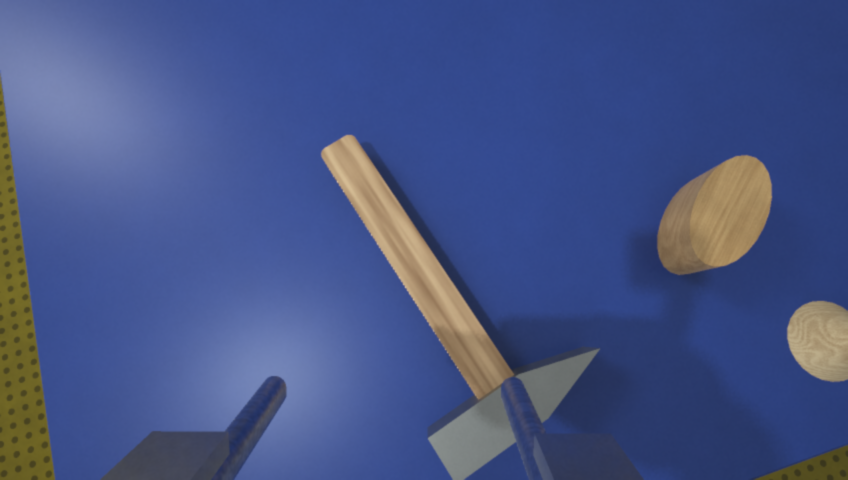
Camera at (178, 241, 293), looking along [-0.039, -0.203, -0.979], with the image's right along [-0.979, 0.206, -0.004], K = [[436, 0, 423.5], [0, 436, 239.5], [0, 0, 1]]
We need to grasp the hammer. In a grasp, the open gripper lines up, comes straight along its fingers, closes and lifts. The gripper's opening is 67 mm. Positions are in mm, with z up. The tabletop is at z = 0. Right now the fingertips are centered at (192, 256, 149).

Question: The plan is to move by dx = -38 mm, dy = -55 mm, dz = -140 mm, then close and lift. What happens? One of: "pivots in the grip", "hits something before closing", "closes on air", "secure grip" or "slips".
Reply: hits something before closing

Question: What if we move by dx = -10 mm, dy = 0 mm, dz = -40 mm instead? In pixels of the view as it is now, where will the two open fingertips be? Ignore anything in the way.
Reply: (341, 371) and (507, 372)

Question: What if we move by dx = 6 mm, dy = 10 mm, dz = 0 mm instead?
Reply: (270, 425) and (487, 427)
